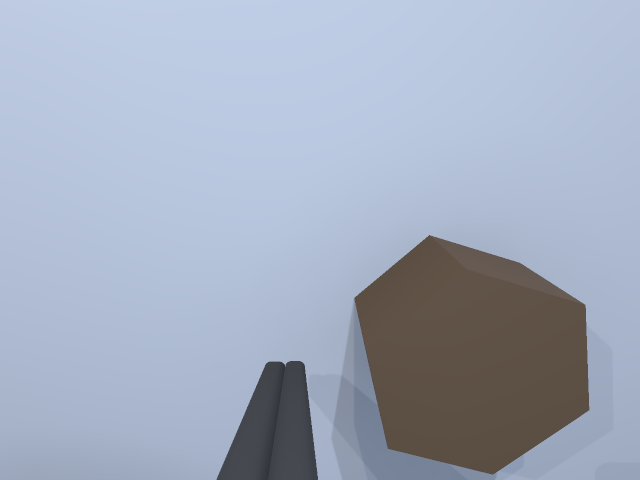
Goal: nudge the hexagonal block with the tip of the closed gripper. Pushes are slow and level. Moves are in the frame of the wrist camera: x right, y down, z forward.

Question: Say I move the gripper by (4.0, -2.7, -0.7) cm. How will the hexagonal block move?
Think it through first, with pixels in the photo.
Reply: The push goes from (285, 371) to (422, 287).
In the photo, it goes mostly right.
The center of mass is at (459, 348). Projected to the push's height, it's at (456, 343).
The push's line passes above the center of mass.
Pushing right, above the center of mass, turns it clockwise.
Answer: It slides, and turns clockwise by about 35° (seen from above).

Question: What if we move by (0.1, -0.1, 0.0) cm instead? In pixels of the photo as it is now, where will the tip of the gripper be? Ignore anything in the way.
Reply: (288, 369)
